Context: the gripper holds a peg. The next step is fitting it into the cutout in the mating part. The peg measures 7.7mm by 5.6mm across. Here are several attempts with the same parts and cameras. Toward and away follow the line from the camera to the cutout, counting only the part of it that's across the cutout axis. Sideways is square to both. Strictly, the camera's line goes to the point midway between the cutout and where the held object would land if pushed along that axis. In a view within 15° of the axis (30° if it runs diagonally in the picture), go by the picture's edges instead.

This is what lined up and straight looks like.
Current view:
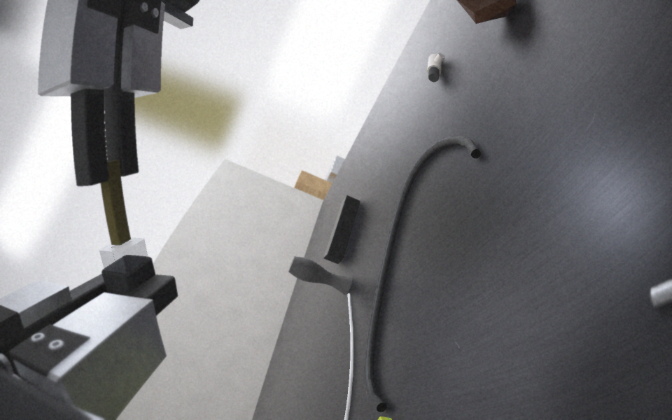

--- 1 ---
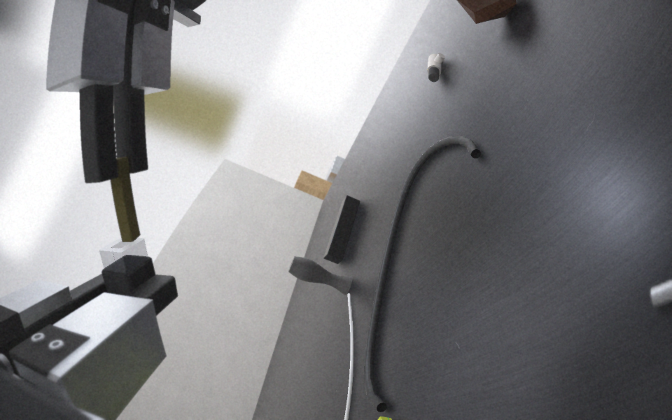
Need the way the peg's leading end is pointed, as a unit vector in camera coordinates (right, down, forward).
[0.01, 0.96, 0.29]
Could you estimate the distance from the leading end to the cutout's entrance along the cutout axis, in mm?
1.7 mm

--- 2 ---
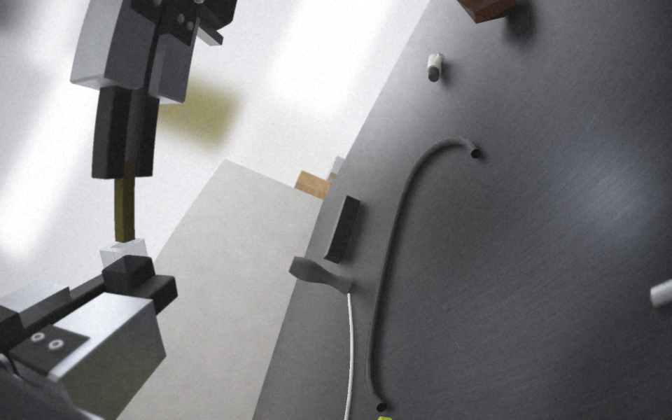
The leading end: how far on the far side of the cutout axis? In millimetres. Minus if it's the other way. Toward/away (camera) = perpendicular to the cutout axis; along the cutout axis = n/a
+1.5
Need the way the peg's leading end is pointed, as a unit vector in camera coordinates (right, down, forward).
[-0.10, 0.99, 0.13]
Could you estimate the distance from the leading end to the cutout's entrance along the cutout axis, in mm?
0.9 mm

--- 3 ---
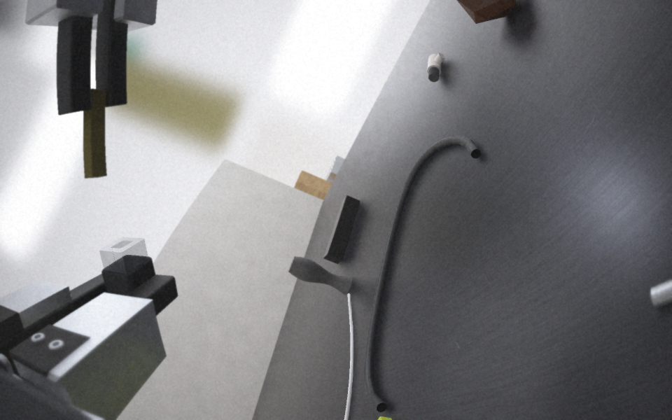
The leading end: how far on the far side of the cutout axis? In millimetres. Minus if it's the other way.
-5.7
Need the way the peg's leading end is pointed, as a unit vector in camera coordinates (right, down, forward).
[0.08, 0.99, 0.11]
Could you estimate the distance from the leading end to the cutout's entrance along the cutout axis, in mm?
28.0 mm

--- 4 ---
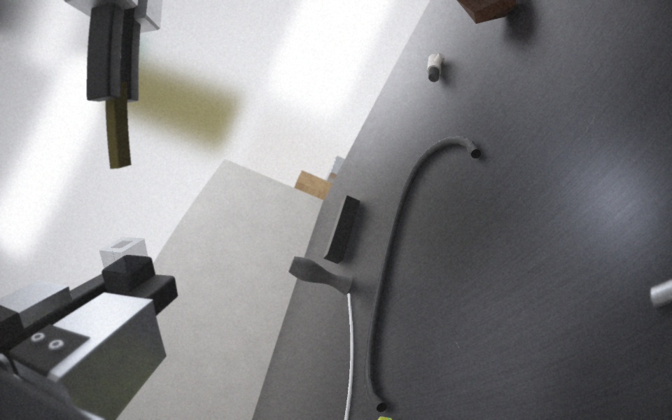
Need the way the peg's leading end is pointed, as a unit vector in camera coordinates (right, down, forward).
[0.00, 0.96, 0.29]
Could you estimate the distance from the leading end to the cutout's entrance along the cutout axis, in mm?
29.9 mm

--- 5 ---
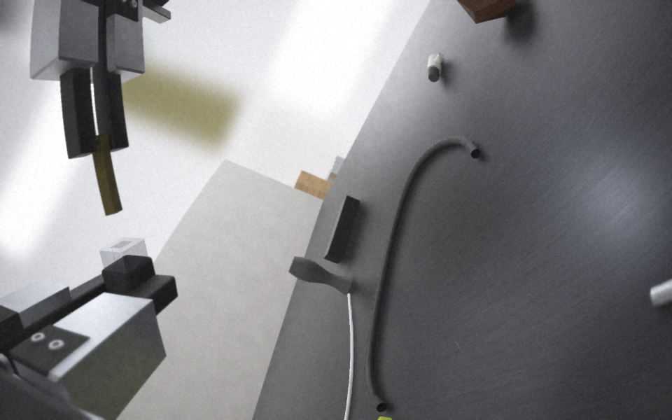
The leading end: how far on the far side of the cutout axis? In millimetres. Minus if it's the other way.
+5.7
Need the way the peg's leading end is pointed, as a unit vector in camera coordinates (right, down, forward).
[0.15, 0.96, 0.24]
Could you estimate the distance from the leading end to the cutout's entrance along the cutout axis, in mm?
11.7 mm

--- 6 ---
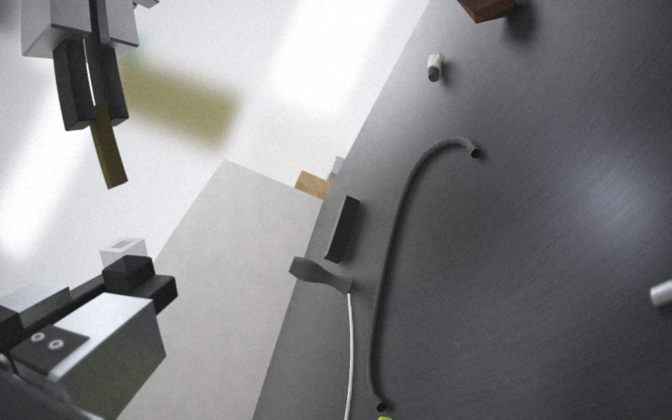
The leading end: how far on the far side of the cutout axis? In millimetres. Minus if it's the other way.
-3.0
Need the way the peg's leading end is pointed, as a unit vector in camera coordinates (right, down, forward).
[0.28, 0.93, 0.25]
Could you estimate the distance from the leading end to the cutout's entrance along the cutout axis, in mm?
23.3 mm
